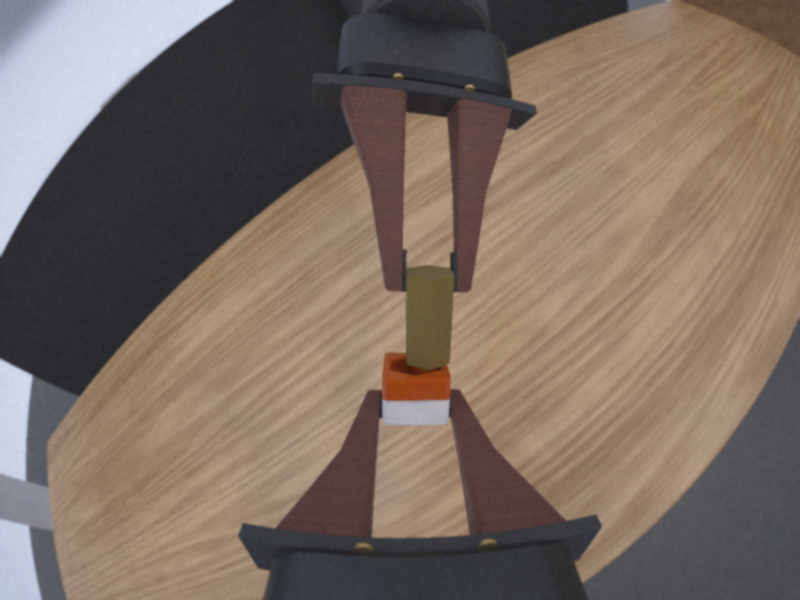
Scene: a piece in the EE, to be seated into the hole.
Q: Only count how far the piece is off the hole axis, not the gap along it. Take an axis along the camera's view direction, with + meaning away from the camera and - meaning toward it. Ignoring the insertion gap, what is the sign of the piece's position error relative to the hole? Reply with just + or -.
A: +

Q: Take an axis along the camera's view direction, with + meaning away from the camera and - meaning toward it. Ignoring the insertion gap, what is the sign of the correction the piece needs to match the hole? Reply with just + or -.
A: -

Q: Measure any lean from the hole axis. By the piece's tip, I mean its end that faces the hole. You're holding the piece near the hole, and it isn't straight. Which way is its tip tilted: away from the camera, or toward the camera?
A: away

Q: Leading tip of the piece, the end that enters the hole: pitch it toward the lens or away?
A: Toward the lens

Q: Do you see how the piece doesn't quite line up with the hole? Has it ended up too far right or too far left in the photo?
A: It's ended up too far right.

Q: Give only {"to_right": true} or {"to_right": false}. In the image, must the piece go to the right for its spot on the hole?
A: {"to_right": false}
